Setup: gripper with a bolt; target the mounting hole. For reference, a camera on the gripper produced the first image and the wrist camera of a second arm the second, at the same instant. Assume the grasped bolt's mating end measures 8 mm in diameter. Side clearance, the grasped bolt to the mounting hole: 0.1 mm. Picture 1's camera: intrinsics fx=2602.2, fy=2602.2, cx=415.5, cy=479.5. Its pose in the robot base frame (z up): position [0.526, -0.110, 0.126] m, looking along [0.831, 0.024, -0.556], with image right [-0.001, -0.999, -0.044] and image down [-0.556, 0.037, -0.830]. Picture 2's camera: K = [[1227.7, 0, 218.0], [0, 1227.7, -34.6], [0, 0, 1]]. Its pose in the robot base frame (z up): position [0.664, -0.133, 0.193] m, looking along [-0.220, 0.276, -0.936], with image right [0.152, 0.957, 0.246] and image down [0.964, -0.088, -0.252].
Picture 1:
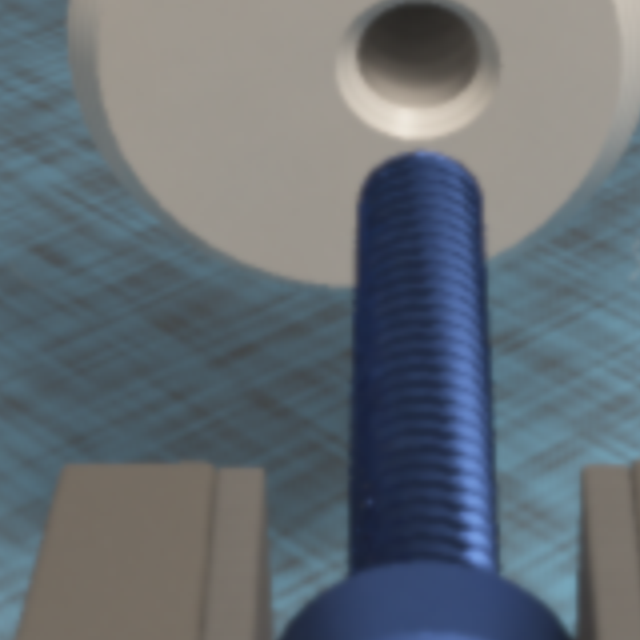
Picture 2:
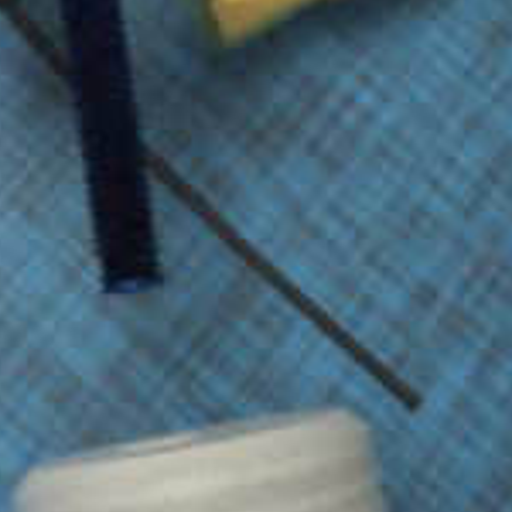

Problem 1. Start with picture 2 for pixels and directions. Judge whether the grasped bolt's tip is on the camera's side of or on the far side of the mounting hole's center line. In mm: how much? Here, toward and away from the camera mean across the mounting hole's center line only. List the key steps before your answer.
Picture 2: tip at (133,290), mounting hole at (156,444)
Picture 1: tip at (419,202), mounting hole at (418,66)
Let g be the gap along the axis, d the offset away from picture 2's camera, and s the offset to the right in picture 2
s ≈ 0.0 mm
In picture 2 it looks 16.5 mm out along the axis: 1.0 g + 0.05 d = 16.5
In picture 1 it looks 8.2 mm out along the axis: 0.5 g + 0.86 d - 0.13 s = 8.2
Solving: g = 16.5 mm, d = -0.1 mm
Answer: camera's side, 0.1 mm

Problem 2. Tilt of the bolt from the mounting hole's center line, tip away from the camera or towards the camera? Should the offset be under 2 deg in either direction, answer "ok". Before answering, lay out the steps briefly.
Tip at (133,290)
30 mm back along its center line: (95,36)
If it were straight, that would be at (95,36)
The difference has a component of 0.0 px away from the camera
At about 2.17 px/mm, that's 0.0 / 2.17 = 0.0 mm
Its rear end leans asin(0.0 / 30) = 0° that way
Answer: ok
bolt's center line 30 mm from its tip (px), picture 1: (423,514)
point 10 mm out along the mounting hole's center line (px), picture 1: (419,146)
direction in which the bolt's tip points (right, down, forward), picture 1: [0.00, -0.63, 0.78]
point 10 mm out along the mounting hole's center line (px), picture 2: (142,349)
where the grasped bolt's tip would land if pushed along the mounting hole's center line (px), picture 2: (156,444)
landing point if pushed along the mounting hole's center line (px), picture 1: (418,66)
